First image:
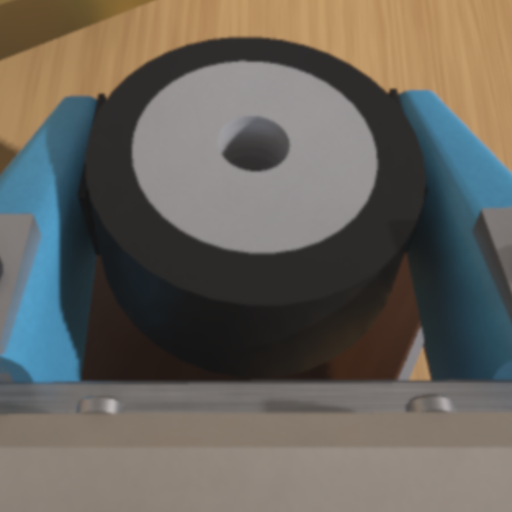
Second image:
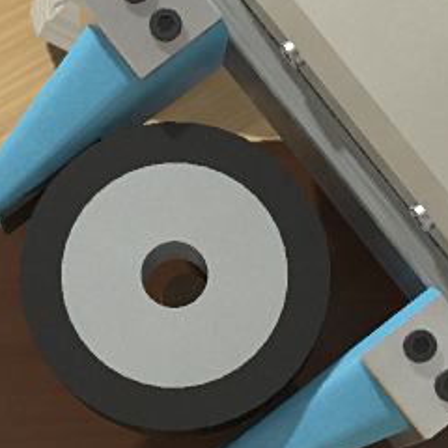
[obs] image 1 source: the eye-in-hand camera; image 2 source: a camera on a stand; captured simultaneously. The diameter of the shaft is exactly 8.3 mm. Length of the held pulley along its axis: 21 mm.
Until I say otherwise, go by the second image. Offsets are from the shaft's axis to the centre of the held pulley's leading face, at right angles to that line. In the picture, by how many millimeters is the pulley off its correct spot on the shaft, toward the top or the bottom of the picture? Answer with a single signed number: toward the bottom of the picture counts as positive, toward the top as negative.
-1 mm
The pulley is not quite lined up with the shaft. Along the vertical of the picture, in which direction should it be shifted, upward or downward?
Downward
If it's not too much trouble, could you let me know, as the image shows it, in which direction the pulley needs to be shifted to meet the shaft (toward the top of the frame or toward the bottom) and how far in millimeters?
Toward the bottom of the frame, 1 mm
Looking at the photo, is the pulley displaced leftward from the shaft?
Yes
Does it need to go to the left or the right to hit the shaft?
right
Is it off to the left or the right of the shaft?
left
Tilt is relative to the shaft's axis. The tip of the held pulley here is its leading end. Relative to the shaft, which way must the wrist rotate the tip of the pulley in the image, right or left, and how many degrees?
Left, 3 degrees
